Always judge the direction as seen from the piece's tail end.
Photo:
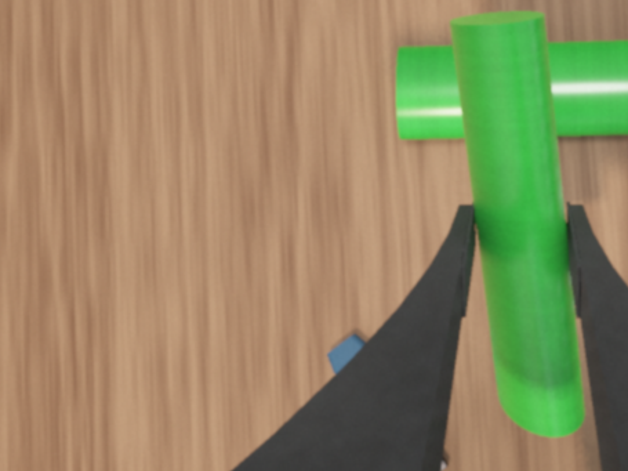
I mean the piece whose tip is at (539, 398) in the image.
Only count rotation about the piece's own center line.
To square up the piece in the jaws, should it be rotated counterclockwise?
no
